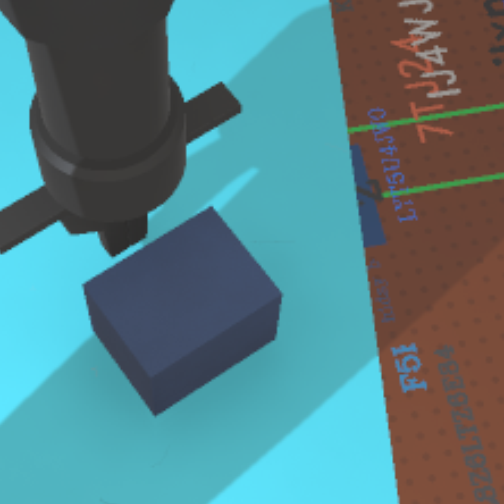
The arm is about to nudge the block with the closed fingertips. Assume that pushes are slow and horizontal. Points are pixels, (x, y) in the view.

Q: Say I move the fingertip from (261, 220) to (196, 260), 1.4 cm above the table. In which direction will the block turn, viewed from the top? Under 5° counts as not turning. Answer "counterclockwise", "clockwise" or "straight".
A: counterclockwise
